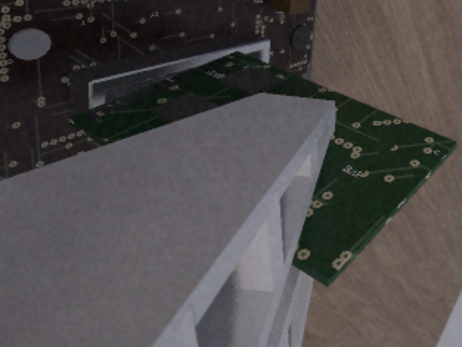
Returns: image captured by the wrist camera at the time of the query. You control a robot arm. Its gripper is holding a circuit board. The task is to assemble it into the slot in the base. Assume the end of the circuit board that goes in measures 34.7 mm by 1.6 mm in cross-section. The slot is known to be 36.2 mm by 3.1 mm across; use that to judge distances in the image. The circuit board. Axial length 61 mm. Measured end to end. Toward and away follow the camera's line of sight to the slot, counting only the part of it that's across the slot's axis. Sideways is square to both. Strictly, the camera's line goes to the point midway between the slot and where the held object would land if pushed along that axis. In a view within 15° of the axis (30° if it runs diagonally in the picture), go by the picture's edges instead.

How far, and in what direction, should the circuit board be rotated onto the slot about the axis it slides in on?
8.0 degrees clockwise

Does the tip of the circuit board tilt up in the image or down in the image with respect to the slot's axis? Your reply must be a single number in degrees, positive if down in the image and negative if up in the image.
0.0

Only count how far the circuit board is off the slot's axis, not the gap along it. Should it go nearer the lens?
No

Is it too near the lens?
Yes

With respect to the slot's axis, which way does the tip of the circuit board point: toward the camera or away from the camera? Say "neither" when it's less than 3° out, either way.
neither

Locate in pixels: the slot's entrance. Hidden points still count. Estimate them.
(196, 74)

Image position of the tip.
(165, 82)

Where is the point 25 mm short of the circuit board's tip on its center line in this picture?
(247, 123)

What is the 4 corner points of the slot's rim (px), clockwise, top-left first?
(107, 91), (262, 51), (261, 61), (107, 106)

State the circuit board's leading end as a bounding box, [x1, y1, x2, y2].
[67, 50, 237, 124]

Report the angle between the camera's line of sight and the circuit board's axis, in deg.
39.2

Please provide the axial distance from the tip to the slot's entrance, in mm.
2.1

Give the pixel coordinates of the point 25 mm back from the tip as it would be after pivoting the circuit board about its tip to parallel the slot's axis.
(247, 123)

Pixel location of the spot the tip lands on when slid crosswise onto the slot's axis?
(202, 77)

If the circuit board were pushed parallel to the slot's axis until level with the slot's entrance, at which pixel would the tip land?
(158, 79)
